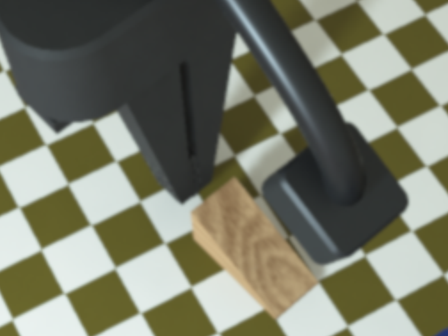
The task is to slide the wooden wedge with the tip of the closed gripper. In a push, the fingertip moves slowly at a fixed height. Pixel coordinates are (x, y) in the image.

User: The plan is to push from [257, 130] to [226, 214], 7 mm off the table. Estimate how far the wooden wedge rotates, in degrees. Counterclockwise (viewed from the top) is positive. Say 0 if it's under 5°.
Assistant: 32
